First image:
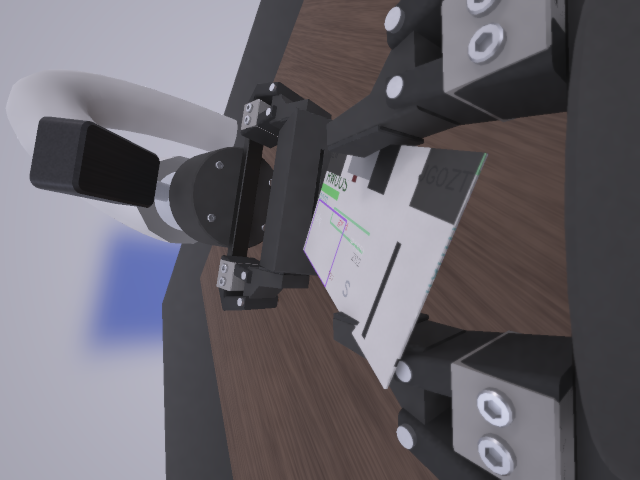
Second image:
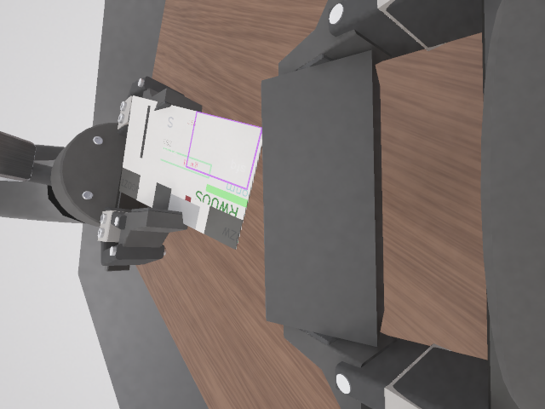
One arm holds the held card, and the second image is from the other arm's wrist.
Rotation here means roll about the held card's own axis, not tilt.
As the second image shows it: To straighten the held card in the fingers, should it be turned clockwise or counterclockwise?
clockwise
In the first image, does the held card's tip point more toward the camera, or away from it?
away
